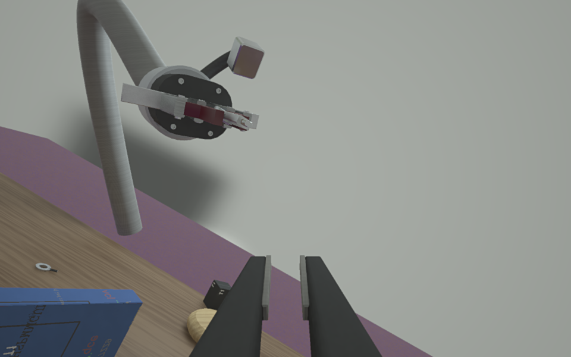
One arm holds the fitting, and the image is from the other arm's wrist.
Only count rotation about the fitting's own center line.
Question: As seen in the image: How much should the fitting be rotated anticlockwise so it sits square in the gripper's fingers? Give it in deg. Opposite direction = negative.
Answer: 18
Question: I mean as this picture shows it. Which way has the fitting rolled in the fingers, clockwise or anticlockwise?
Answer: Clockwise
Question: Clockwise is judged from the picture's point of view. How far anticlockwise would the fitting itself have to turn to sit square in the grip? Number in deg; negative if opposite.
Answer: 18
